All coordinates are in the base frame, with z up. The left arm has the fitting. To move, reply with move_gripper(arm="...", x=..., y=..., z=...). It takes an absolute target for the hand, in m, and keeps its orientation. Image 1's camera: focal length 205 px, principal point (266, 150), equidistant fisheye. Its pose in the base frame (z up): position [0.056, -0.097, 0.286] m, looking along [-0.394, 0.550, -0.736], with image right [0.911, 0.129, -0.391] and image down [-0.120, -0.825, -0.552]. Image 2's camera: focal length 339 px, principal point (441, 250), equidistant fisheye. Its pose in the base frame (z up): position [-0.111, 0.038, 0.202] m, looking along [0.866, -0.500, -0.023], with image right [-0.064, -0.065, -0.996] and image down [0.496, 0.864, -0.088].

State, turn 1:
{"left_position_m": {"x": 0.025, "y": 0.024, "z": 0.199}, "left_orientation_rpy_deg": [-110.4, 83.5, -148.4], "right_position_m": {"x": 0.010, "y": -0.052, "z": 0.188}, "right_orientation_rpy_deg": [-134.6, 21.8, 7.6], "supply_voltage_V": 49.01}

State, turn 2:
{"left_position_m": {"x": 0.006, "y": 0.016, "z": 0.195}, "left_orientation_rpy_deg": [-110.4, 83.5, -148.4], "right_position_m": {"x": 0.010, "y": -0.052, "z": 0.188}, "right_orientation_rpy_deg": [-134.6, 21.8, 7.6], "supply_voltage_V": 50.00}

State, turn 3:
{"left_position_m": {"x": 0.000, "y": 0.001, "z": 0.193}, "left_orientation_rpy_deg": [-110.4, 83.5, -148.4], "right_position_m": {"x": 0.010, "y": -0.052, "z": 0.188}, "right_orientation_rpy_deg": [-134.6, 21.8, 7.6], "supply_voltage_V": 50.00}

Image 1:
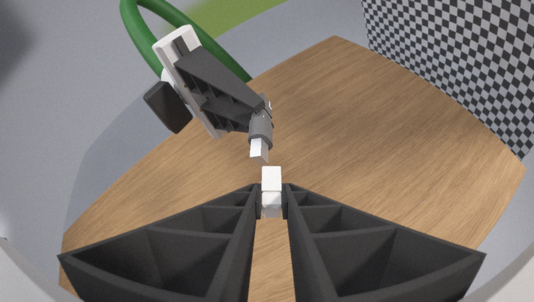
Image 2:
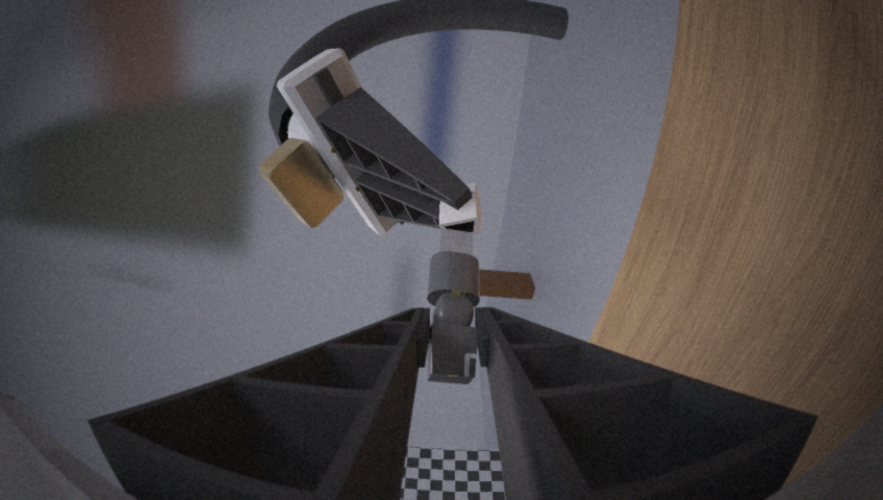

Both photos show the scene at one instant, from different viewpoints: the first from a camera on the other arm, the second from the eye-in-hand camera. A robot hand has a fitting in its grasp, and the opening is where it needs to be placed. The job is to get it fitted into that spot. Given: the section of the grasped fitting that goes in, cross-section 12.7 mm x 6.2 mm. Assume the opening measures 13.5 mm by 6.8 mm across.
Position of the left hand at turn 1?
{"x": 0.025, "y": 0.024, "z": 0.199}
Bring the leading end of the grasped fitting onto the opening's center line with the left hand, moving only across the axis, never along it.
move_gripper(arm="left", x=0.006, y=0.002, z=0.190)
